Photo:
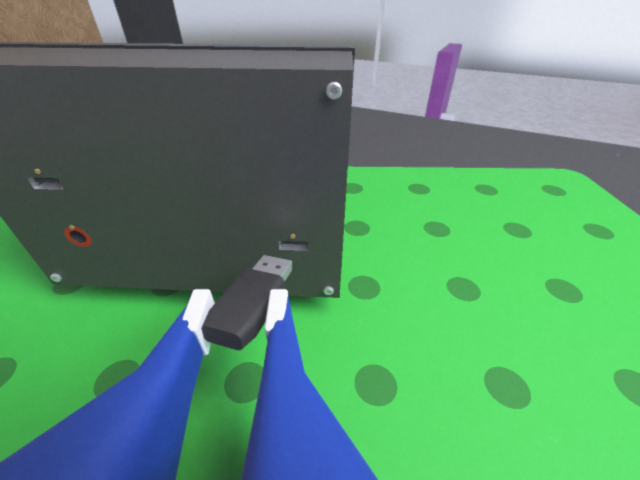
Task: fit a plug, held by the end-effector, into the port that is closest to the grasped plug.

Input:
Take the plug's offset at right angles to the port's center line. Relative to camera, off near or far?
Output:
Near
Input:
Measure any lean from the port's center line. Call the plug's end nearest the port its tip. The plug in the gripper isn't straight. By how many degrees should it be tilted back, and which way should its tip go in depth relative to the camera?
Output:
5°, tip toward the camera
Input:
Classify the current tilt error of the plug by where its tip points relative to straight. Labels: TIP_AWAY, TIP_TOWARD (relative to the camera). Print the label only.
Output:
TIP_AWAY
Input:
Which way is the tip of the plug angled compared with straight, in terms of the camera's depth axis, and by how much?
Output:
Away from the camera, 5°
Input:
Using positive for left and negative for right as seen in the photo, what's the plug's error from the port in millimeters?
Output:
+5 mm
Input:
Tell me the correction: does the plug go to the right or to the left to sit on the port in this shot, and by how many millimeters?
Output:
To the right, 5 millimeters
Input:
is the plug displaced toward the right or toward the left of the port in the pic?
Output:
toward the left
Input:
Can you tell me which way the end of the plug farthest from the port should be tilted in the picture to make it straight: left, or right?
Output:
Right
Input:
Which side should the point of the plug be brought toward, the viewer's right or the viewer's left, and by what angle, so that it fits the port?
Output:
The viewer's left, 15°
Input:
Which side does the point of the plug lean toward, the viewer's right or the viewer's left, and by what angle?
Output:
The viewer's right, 15°
